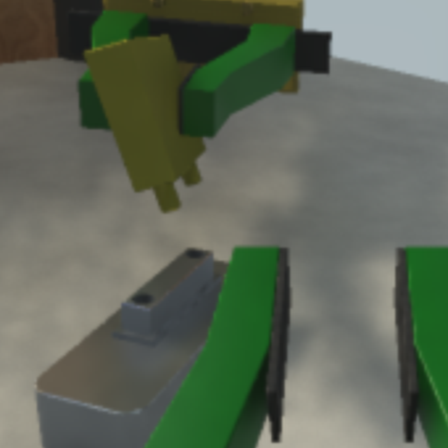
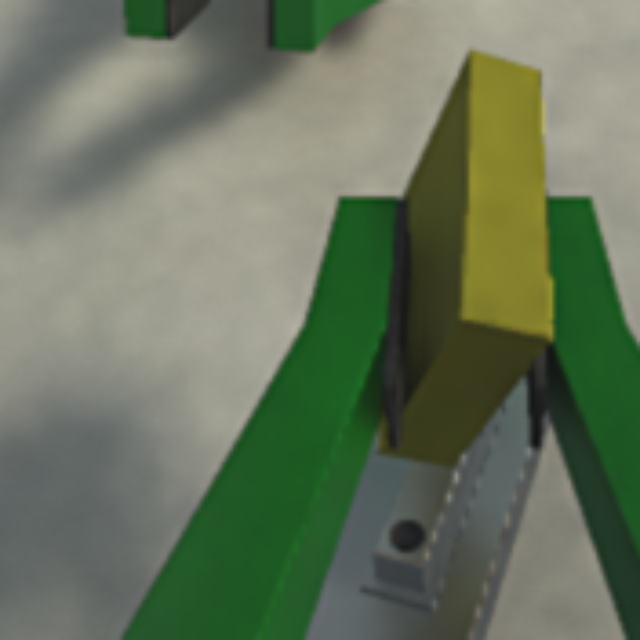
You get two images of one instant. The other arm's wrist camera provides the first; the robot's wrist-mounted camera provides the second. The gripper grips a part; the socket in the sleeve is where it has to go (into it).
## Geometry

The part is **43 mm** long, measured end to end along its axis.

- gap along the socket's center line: 26.5 mm
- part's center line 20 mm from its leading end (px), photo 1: x=159, y=127
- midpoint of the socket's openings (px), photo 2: x=438, y=456
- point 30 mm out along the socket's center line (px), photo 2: x=435, y=343
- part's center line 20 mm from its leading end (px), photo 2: x=449, y=279
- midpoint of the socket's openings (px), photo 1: x=170, y=275
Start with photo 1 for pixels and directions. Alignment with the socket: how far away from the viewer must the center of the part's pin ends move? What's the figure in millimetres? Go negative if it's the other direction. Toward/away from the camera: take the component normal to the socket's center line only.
2.5
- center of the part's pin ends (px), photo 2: x=408, y=349
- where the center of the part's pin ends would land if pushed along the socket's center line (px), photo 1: x=184, y=278
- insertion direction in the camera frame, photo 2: [0.00, 0.74, 0.68]
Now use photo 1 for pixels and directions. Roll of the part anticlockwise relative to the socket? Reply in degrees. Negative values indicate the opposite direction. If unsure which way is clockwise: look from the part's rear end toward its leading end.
17
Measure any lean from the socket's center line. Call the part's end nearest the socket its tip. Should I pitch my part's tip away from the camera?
Yes.
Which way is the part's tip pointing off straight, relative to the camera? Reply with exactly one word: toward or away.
toward
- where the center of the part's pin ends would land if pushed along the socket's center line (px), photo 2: x=414, y=447
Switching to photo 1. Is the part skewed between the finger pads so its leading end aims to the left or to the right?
right
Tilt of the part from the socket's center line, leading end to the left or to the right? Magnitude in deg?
right, 18°
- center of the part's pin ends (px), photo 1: x=183, y=196
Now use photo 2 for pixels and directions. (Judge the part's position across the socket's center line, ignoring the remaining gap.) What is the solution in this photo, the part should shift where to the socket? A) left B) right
B
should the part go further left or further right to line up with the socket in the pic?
further right
